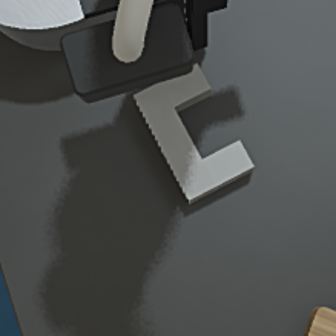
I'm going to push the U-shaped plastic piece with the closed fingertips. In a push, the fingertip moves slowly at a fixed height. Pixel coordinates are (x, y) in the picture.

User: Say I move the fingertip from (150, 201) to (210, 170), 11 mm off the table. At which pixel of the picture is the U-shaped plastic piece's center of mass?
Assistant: (187, 136)

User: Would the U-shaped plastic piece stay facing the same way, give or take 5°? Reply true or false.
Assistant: false
